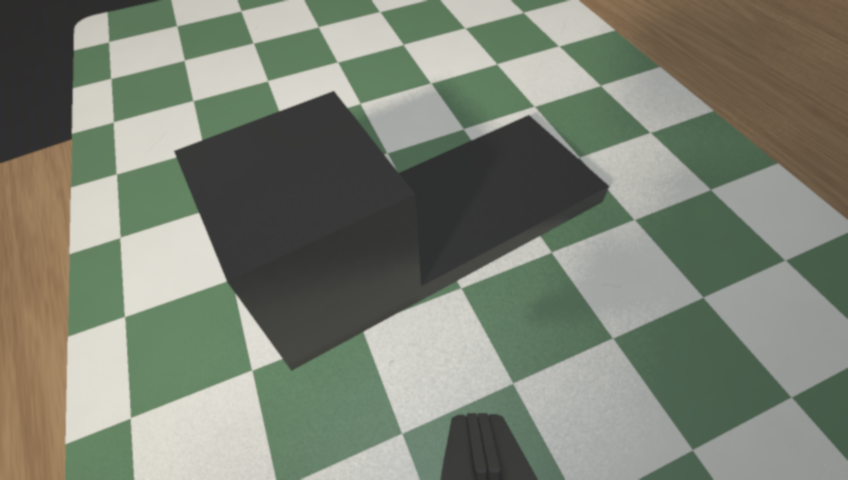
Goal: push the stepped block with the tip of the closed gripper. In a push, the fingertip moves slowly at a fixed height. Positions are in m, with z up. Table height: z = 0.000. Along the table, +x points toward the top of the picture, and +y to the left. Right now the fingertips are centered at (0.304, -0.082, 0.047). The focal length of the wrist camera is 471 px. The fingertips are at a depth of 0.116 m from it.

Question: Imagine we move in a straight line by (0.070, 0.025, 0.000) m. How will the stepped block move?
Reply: It slides, and turns counterclockwise by about 5° (seen from above).

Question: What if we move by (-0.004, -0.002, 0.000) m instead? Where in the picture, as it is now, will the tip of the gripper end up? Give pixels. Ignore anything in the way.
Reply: (486, 442)

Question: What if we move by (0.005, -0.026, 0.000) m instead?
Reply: (581, 403)
